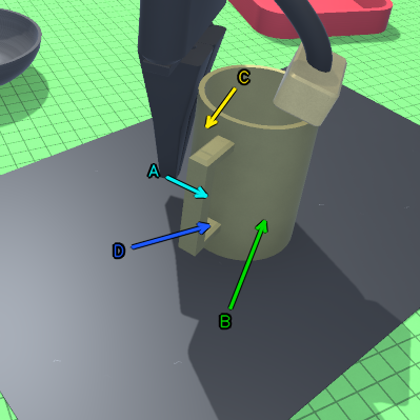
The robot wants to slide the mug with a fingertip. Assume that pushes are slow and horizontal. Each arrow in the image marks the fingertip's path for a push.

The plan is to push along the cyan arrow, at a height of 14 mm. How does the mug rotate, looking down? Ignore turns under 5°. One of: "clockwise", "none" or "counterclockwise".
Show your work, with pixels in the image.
The push goes from (167, 177) to (205, 195).
In the image, it goes mostly right.
The center of mass is at (241, 173). Projected to the push's height, it's at (235, 210).
The push's line passes through the center of mass.
Pushing right, through the center of mass, slides it with almost no turn.
Answer: none
